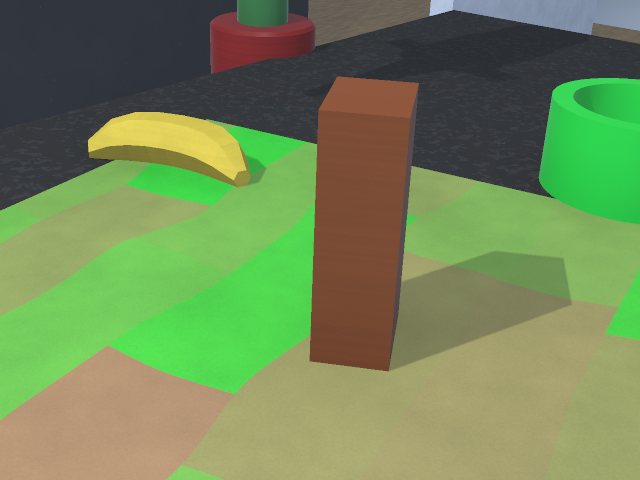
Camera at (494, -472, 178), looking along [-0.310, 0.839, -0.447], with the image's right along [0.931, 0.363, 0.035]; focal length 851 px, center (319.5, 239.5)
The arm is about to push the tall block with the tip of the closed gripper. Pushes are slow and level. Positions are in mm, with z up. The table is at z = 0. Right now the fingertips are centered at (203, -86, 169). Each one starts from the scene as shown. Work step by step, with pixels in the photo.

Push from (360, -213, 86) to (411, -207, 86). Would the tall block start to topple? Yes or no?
Center of mass: (363, 224)
Path: (225, 104) to (368, 120)
The push is 86 mm up, and the edge of the base is 15 mm past the center of mass.
Tipping takes table friction over about 0.2, and most tables have more.
Answer: Yes

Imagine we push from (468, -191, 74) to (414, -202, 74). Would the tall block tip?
Center of mass: (363, 224)
Path: (538, 164) to (378, 149)
The push is 74 mm up, and the edge of the base is 15 mm past the center of mass.
Tipping takes table friction over about 0.2, and most tables have more.
Answer: Yes
